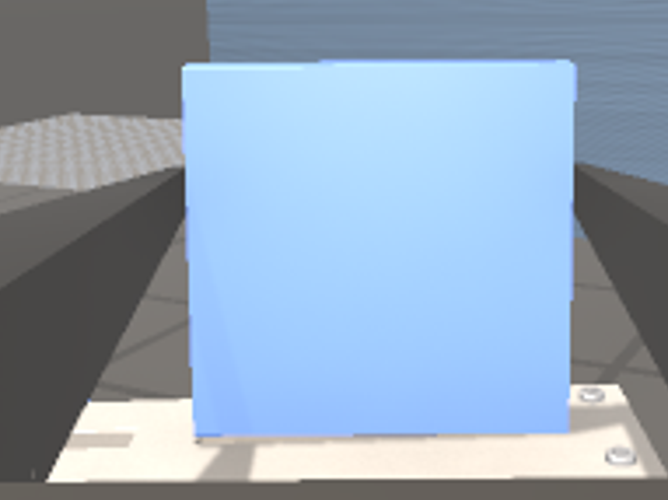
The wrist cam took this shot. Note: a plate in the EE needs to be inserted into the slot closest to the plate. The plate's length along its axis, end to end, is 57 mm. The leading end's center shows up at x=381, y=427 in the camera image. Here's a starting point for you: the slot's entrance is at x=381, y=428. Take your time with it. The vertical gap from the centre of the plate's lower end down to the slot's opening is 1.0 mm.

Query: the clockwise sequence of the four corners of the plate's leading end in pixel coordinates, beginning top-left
x=199, y=421, x=562, y=418, x=568, y=433, x=193, y=436
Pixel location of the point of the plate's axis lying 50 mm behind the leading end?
x=378, y=107
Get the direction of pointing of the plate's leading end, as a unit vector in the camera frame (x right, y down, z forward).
[0.01, 0.99, 0.14]
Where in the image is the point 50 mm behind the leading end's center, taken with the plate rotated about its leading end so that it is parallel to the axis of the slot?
x=369, y=107
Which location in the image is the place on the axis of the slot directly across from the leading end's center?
x=381, y=422
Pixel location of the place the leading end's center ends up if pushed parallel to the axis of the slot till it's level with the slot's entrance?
x=381, y=433
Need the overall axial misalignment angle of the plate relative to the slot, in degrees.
1.7°
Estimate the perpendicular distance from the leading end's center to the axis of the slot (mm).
2 mm
